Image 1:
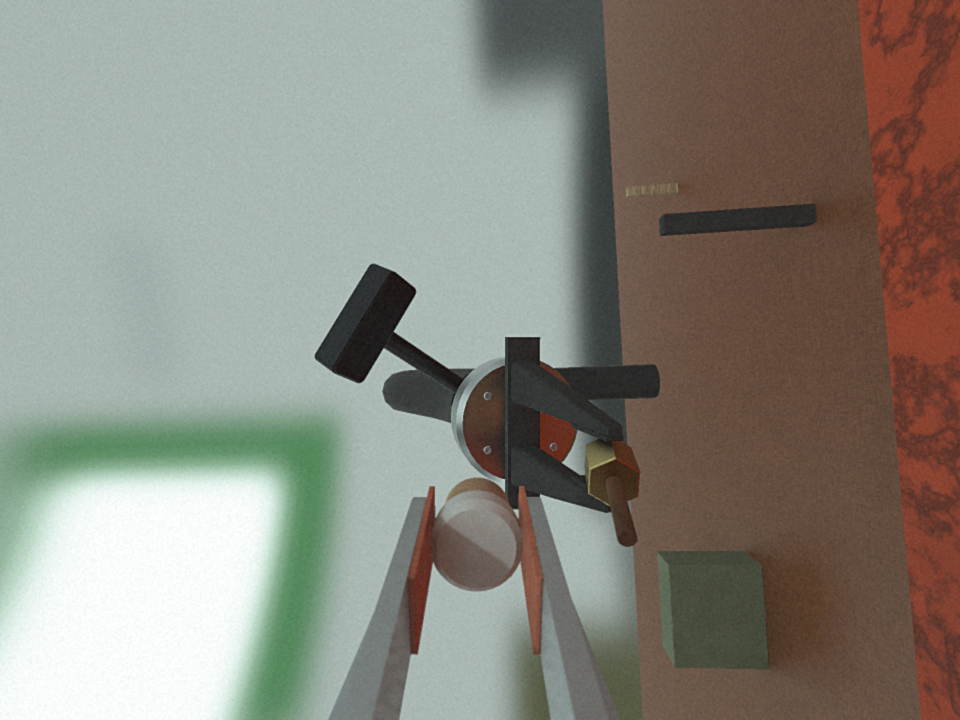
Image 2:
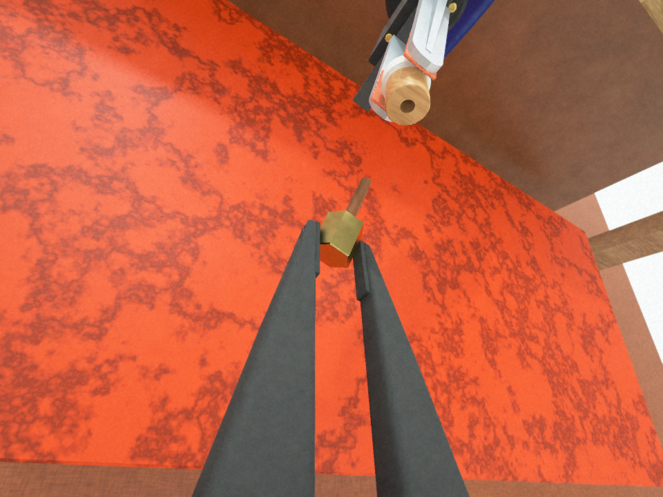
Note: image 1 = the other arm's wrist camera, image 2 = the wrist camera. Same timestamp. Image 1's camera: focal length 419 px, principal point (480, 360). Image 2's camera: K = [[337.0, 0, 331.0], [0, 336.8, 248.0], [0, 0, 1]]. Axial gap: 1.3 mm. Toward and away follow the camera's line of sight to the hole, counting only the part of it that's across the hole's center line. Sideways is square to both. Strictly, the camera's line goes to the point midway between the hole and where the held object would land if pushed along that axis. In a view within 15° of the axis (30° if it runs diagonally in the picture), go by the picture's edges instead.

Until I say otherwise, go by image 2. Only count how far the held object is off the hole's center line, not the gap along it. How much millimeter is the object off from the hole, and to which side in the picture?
19.3 mm to the left

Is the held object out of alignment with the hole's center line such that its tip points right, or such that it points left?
Right

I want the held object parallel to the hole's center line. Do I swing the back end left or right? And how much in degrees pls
Right, 17°

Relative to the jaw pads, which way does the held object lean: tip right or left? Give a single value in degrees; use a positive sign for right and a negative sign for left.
+14

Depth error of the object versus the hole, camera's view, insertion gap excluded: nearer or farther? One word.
farther
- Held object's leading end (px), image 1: (627, 539)
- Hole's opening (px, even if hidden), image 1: (477, 509)
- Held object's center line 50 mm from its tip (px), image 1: (607, 457)
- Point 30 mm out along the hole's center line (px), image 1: (477, 478)
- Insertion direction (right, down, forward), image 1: [0.00, 0.01, -1.00]
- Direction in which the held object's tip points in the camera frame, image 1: [-0.17, 0.25, -0.95]
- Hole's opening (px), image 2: (407, 106)
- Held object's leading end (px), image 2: (366, 180)
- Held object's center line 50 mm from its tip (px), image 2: (330, 255)
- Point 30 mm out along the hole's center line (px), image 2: (411, 151)
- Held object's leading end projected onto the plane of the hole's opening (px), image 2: (366, 179)
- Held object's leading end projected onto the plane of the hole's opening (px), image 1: (629, 541)
